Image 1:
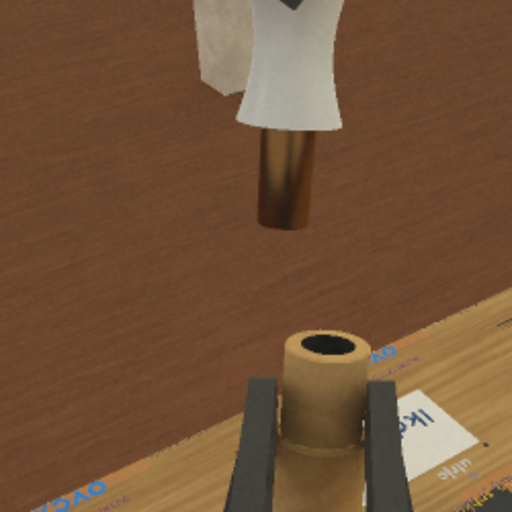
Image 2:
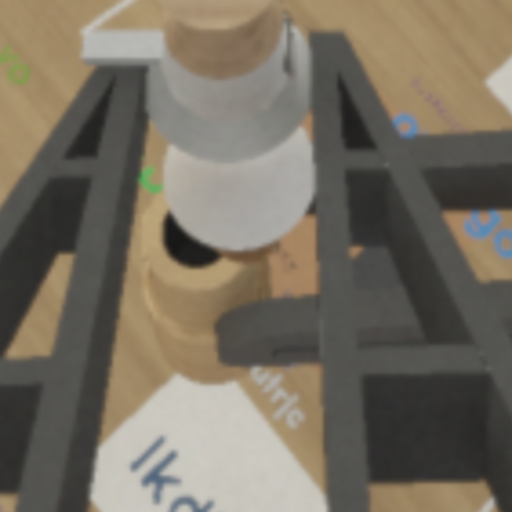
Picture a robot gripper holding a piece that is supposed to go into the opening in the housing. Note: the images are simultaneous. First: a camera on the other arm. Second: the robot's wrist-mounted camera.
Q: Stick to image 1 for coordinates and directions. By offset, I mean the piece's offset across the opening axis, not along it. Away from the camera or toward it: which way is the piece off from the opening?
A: toward

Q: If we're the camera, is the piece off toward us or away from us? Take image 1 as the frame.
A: toward us

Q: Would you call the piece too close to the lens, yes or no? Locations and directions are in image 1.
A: Yes

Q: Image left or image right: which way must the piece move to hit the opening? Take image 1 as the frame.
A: Image right
